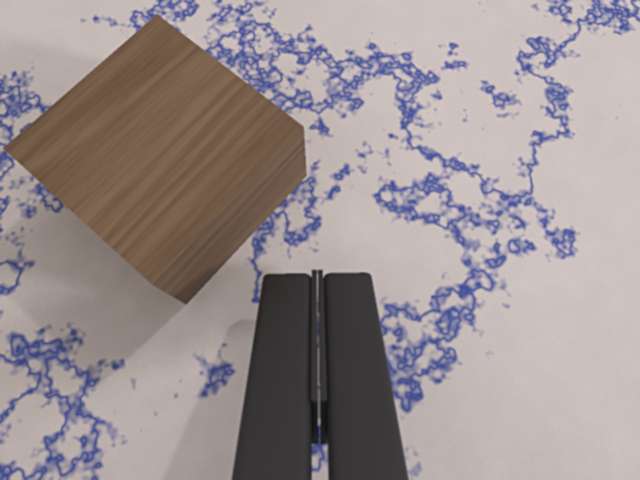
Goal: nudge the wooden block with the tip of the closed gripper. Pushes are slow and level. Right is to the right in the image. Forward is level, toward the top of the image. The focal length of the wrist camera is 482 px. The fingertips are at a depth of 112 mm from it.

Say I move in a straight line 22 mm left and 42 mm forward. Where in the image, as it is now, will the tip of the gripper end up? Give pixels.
(232, 125)

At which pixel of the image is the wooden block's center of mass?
(172, 163)

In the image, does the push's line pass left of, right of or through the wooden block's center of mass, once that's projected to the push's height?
Right of it

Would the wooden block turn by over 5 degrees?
Yes
